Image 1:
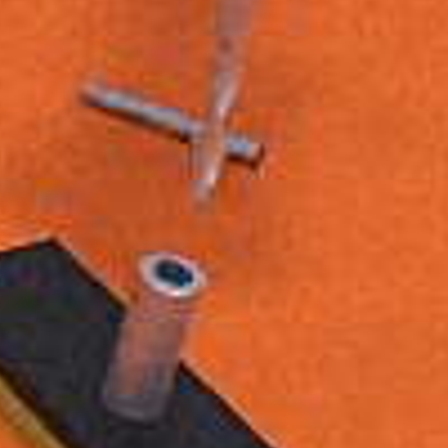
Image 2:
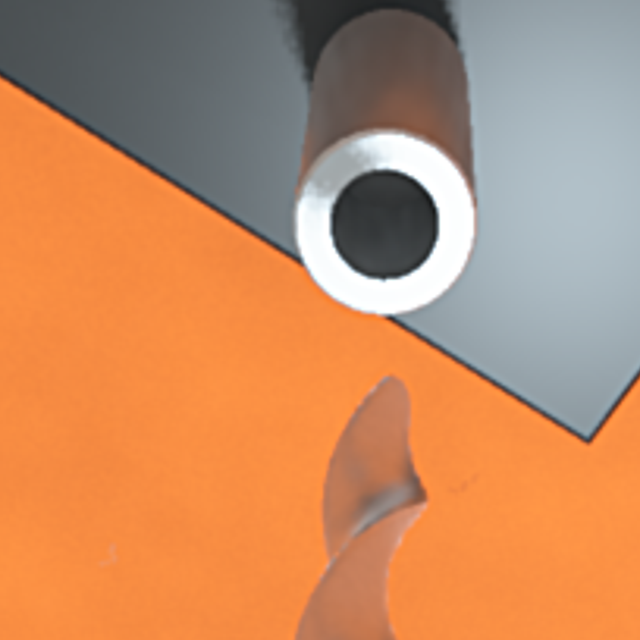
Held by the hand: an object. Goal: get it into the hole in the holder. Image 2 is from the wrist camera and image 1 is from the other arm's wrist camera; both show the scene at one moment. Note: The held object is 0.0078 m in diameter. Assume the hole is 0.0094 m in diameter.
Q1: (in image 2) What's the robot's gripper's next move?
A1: Swing the object's rear end 4.0° right and 8.7° towards the camera, pivoting on its leading end. Move the object 0.1 cm left and 0.6 cm towards the camera. Then slide it straight in.
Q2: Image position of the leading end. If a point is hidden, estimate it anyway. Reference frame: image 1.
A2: [196, 197]
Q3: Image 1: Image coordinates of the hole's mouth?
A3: [173, 273]
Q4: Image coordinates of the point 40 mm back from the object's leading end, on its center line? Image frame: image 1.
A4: [227, 42]
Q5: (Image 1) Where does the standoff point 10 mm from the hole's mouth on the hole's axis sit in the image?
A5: [184, 237]
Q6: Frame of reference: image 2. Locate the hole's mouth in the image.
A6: [384, 226]
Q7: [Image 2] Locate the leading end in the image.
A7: [388, 420]
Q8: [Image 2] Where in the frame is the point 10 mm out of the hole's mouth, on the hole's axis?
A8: [383, 268]
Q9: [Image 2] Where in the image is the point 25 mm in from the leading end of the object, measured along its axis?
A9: [355, 623]
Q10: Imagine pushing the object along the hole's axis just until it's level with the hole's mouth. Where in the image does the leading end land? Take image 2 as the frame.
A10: [391, 301]
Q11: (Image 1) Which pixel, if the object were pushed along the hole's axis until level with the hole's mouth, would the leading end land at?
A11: [167, 287]
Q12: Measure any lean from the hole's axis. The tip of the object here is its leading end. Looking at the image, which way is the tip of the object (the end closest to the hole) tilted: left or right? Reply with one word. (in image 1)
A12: right
